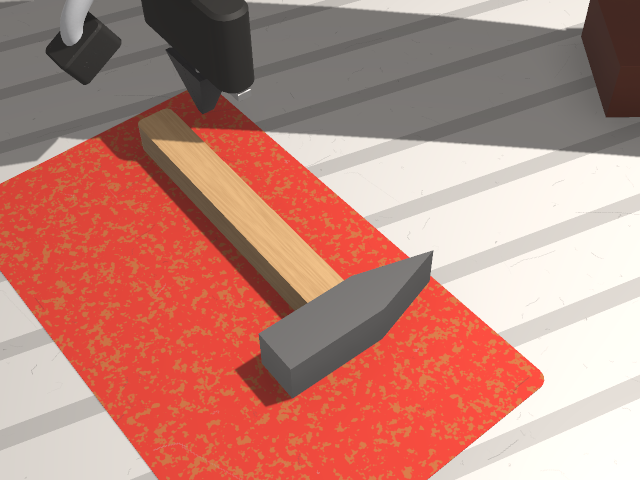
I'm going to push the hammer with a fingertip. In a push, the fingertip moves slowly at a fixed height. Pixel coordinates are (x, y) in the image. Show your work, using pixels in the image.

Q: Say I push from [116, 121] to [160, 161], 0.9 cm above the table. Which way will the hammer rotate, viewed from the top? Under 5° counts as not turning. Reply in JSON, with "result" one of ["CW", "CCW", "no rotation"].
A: Center of mass: [329, 310]
Looking along the push, its line passes 0.1 cm left of the center of mass.
That leaves almost no lever to turn it.
Answer: {"result": "no rotation"}
